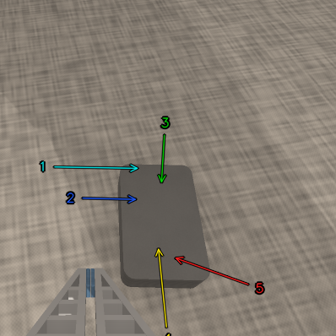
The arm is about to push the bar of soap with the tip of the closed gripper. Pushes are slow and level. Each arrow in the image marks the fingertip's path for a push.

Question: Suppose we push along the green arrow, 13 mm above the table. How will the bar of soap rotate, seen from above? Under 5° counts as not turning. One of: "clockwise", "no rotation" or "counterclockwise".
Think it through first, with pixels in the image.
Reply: The push goes from (164, 134) to (161, 182).
In the image, it goes mostly down.
The center of mass is at (157, 222).
The push's line passes through the center of mass.
Pushing down, through the center of mass, slides it with almost no turn.
Answer: no rotation
